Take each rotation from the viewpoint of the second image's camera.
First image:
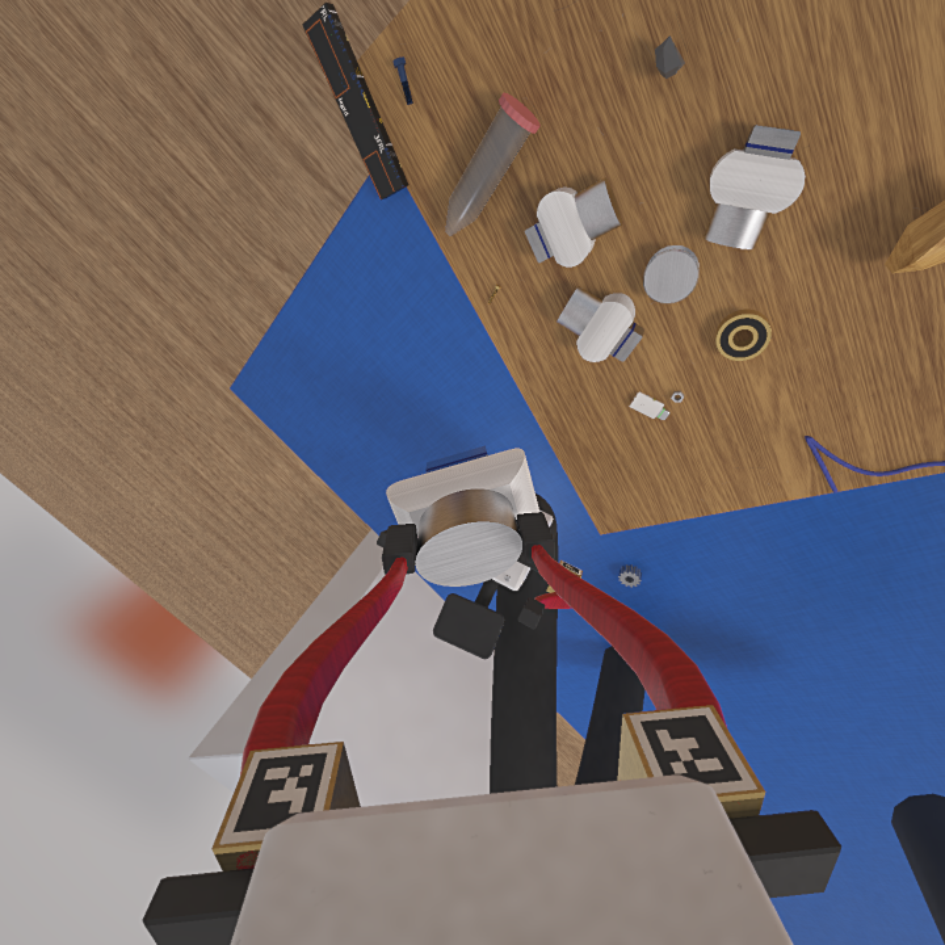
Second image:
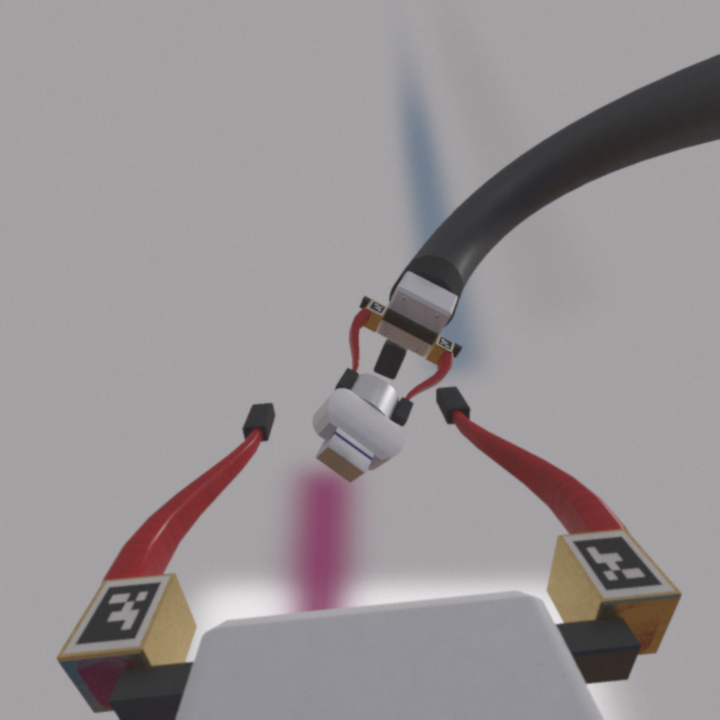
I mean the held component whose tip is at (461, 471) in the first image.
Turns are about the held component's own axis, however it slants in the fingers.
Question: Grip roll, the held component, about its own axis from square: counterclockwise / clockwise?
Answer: Clockwise
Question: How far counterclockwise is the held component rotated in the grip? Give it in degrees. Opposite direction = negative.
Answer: -11.9
